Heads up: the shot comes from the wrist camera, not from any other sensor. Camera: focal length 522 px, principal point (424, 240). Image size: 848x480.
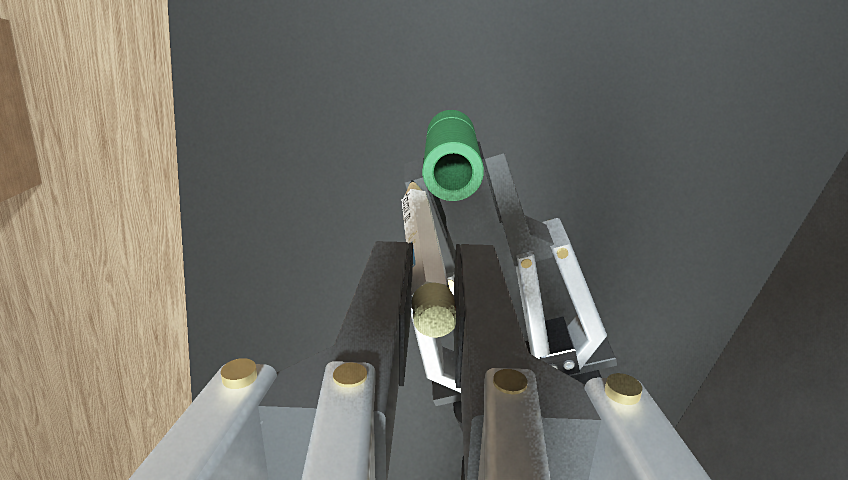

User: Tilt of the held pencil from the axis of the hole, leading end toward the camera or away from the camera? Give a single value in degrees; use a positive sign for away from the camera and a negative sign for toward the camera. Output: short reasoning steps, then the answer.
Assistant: Leading end at (412, 181)
50 mm back along its center line: (422, 242)
If it were straight, that would be at (401, 241)
The difference has a component of 0.3 px away from the camera
At about 3.46 px/mm, that's 0.3 / 3.46 = 0.1 mm
Its back end leans asin(0.1 / 50) = 0° that way
Answer: 0
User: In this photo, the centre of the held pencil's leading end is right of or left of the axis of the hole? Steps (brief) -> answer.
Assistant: Leading end at (412, 181), hole at (453, 172)
Gap along the axis ≈ 1.6 mm
Pushed straight in, it lands at (412, 179)
Its miss has a component of 40.2 px left
Scale that way ≈ 2.86 px/mm
Offset = 40.2 / 2.86 = 14.1 mm
Answer: Left
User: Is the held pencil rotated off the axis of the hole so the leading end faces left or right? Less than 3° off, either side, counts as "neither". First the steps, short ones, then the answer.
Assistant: Leading end at (412, 181)
50 mm back along its center line: (422, 242)
If it were straight, that would be at (401, 241)
The difference has a component of 20.8 px right
At about 3.82 px/mm, that's 20.8 / 3.82 = 5.4 mm
Its back end leans asin(5.4 / 50) = 6° that way, so its leading end points left
Answer: Left
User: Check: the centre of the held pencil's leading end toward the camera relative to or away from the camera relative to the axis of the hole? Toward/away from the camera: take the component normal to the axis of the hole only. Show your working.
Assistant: Leading end at (412, 181), hole at (453, 172)
Gap along the axis ≈ 1.6 mm
Pushed straight in, it lands at (412, 179)
Its miss has a component of 9.5 px away from the camera
Scale that way ≈ 2.74 px/mm
Offset = 9.5 / 2.74 = 3.5 mm
Answer: Away
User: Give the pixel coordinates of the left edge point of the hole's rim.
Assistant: (433, 171)
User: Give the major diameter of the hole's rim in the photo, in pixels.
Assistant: 39 px
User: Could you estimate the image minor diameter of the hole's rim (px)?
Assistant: 37 px
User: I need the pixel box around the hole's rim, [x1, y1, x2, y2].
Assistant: [433, 153, 472, 190]
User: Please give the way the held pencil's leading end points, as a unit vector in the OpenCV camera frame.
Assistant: [-0.08, -0.42, 0.90]
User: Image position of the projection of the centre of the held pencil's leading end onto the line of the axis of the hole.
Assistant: (453, 174)
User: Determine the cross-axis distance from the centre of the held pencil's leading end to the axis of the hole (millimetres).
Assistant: 14.5 mm
